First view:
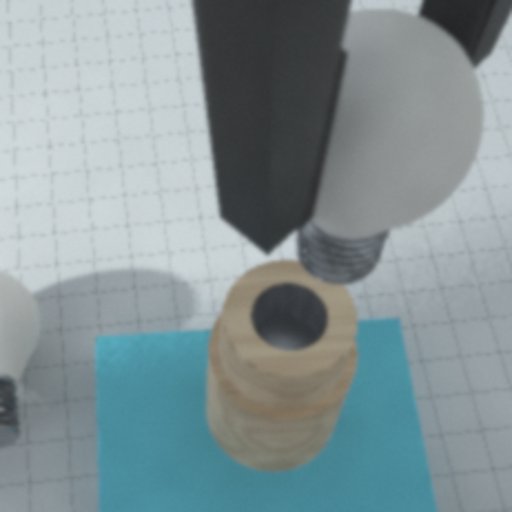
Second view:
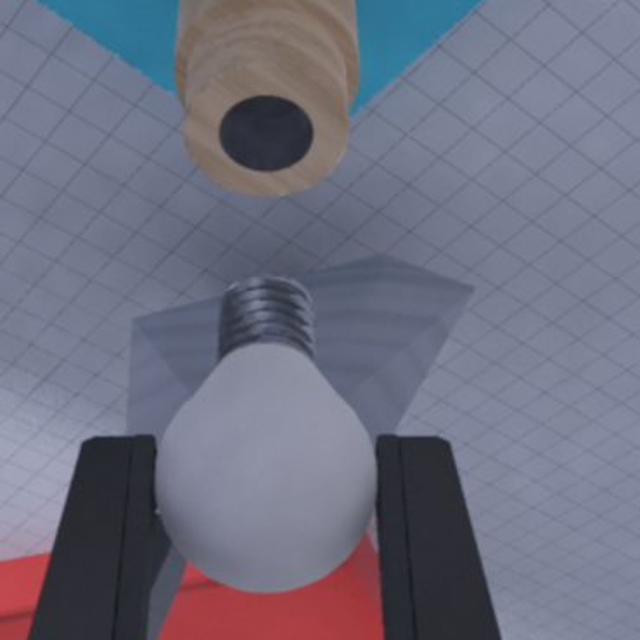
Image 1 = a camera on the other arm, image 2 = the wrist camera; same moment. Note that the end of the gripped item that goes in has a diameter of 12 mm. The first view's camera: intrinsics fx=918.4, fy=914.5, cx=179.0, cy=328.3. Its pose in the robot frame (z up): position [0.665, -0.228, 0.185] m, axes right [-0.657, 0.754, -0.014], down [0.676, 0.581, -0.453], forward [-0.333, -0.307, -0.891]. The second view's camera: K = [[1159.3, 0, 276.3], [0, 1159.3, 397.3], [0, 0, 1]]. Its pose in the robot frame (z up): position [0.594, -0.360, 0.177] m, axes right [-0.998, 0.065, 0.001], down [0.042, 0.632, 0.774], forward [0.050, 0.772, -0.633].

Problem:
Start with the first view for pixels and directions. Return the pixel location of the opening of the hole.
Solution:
(289, 316)
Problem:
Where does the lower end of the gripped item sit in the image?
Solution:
(337, 250)
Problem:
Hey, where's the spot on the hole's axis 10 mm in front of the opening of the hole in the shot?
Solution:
(295, 286)
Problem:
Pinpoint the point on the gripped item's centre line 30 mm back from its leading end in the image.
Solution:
(375, 101)
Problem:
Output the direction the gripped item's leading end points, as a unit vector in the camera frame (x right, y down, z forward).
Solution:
[0.02, 0.46, 0.89]
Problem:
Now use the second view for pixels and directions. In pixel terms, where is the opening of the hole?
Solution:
(266, 134)
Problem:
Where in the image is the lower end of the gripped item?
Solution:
(266, 304)
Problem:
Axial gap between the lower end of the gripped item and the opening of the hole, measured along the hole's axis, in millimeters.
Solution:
26.5 mm
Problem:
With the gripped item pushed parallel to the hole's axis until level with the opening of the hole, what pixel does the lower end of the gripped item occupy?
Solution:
(267, 166)
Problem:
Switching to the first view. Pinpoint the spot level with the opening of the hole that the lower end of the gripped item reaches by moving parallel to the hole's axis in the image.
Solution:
(314, 335)
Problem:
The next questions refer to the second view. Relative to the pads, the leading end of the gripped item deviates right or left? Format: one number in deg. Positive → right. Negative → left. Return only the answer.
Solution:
0
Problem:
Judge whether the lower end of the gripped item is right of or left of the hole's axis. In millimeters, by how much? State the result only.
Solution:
Right, 0.2 mm
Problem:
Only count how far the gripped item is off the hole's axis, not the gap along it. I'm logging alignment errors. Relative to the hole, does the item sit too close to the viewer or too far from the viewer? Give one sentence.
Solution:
It sits too far from the viewer.
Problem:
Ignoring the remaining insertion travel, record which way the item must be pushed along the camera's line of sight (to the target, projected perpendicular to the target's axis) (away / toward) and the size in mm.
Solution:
Toward, 5.3 mm
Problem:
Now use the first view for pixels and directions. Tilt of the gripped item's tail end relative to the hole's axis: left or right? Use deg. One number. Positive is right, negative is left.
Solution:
0
